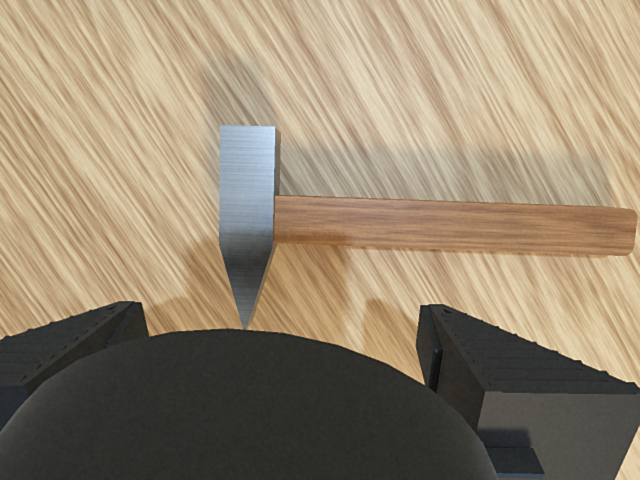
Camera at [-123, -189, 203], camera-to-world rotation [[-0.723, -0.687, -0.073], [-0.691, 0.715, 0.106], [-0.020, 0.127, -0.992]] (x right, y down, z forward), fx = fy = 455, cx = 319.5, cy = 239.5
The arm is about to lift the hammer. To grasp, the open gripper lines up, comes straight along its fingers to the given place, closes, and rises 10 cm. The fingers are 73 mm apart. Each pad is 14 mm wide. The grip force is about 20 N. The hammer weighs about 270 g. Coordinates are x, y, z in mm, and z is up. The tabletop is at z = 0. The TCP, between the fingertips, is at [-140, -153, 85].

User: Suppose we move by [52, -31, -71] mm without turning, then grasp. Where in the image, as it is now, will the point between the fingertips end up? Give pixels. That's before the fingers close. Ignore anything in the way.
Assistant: [258, 132]

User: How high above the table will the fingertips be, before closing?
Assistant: 13 mm

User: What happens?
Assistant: It's held firmly, and lifts cleanly.
